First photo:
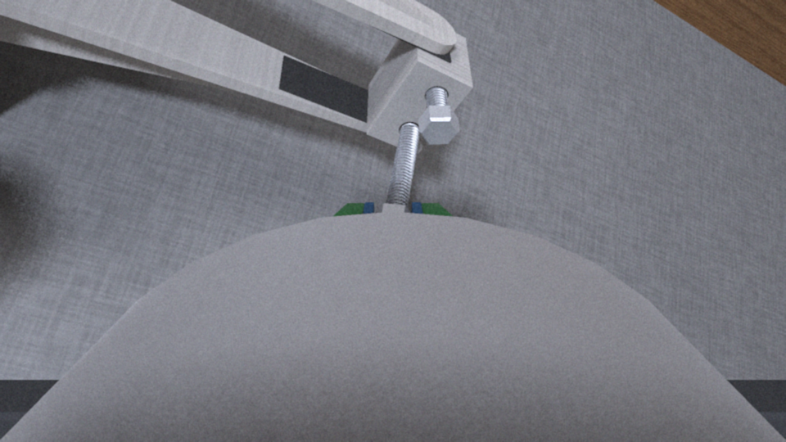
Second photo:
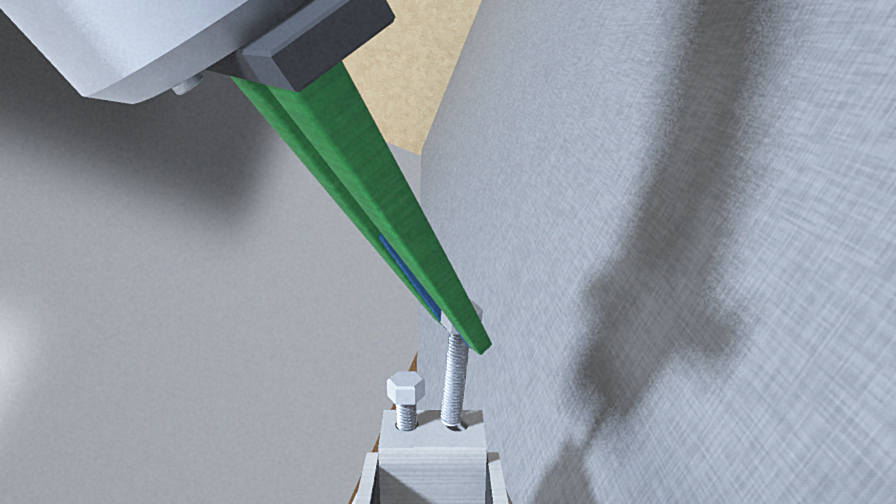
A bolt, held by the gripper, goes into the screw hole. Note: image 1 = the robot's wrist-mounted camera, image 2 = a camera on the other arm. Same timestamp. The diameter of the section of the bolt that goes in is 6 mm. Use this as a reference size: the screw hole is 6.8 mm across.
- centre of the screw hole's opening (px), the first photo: [409, 130]
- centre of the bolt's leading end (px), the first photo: [410, 130]
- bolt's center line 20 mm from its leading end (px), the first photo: [401, 179]
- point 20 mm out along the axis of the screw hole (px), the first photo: [411, 179]
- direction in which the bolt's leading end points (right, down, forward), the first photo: [0.14, -0.77, 0.62]
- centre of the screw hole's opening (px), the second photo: [457, 424]
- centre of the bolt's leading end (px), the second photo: [451, 419]
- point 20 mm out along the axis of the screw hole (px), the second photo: [458, 363]
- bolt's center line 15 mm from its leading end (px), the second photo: [455, 378]
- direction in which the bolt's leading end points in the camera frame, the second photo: [-0.08, 0.89, 0.44]
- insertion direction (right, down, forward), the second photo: [-0.01, 0.94, 0.33]
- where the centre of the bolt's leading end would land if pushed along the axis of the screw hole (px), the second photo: [450, 426]
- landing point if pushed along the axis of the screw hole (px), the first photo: [410, 124]

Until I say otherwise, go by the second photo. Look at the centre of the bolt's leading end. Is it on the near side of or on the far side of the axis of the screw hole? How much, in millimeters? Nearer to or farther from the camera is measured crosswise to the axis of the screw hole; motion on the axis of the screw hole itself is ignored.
near side, 1.0 mm

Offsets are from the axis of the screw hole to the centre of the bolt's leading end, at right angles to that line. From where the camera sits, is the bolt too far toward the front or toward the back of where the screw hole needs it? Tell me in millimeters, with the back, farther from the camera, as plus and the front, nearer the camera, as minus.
-1.0 mm

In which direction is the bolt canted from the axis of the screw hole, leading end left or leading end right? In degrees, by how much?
left, 4°

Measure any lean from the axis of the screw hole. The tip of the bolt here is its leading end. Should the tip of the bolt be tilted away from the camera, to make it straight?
No

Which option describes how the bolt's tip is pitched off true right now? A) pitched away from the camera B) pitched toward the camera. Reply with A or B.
A
